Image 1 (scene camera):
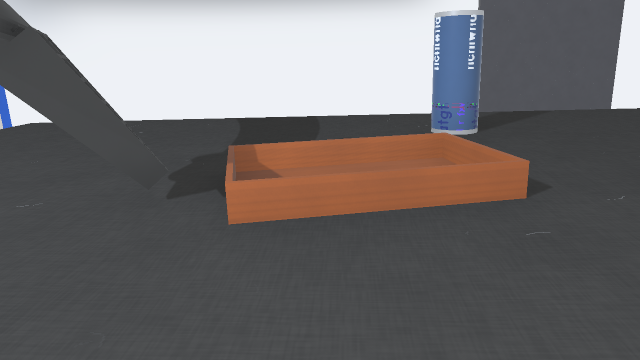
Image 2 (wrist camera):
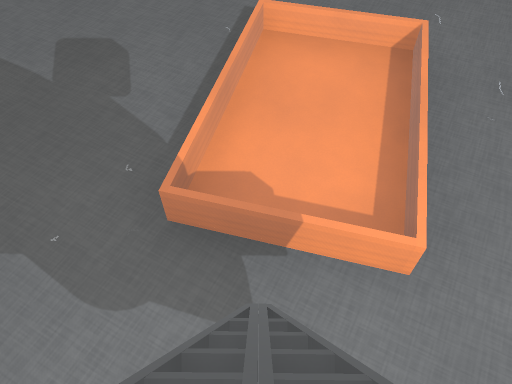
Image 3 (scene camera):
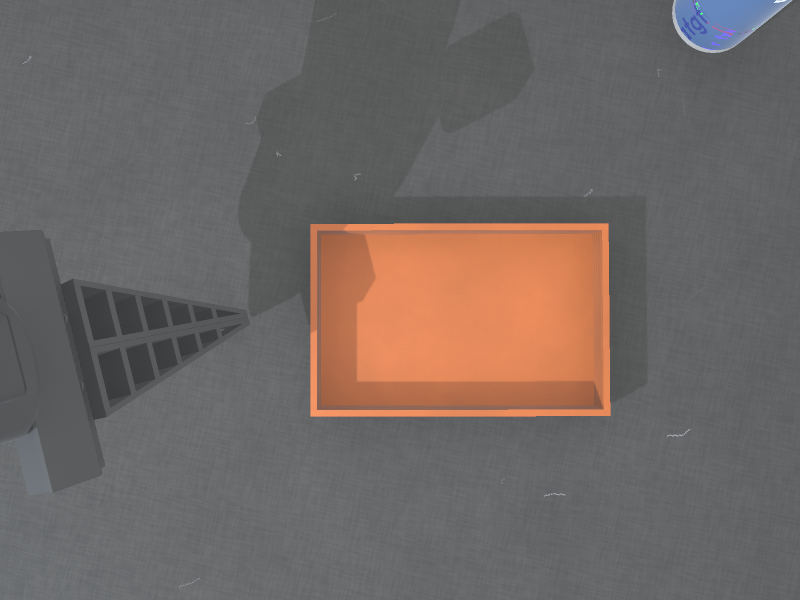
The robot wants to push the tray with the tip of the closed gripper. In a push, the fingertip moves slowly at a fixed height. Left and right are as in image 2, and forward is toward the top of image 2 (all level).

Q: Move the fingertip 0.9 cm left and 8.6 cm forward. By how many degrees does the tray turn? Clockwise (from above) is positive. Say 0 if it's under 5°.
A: 12
